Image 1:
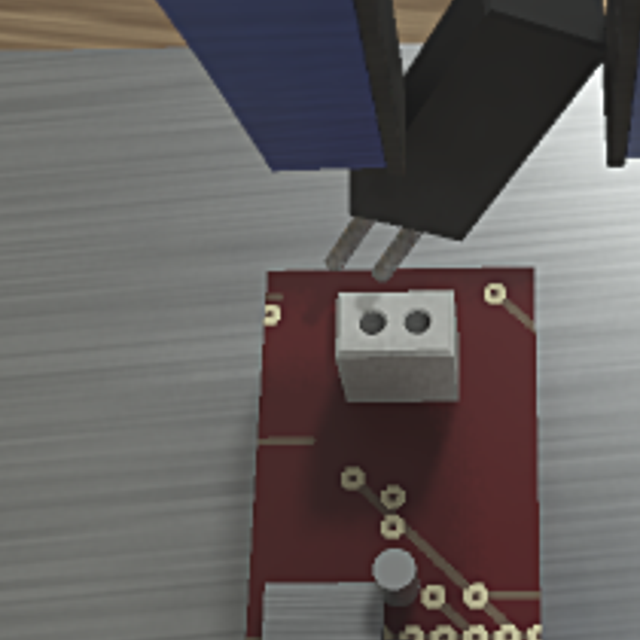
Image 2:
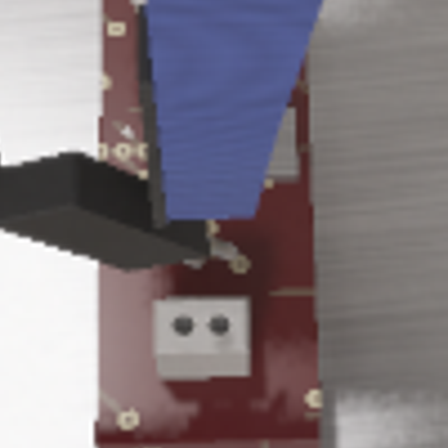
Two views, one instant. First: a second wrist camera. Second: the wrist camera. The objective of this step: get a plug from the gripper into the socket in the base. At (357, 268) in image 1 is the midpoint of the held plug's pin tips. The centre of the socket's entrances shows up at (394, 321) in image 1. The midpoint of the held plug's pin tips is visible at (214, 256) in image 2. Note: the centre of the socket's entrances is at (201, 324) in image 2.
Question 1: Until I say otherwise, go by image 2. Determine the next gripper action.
Swing the plug's rear end 27.8 deg to the right and 6.4 deg further from the camera, pivoting on its tip. Shift the plug 1.6 mm to the left and 2.2 mm nearer to the camera. Then push it straight in.
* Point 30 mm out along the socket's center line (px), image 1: (356, 106)
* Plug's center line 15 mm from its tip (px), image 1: (446, 143)
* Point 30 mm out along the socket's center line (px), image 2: (192, 210)
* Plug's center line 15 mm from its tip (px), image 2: (127, 224)
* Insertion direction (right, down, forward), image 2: [-0.07, 0.36, 0.93]
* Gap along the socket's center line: 13.1 mm
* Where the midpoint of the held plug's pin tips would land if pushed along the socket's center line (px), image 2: (216, 302)
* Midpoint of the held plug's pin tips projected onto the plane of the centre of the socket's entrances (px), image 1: (374, 348)

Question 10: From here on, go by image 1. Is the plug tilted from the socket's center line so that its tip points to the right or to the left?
Left

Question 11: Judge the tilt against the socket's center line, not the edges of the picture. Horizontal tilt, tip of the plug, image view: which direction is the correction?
Right
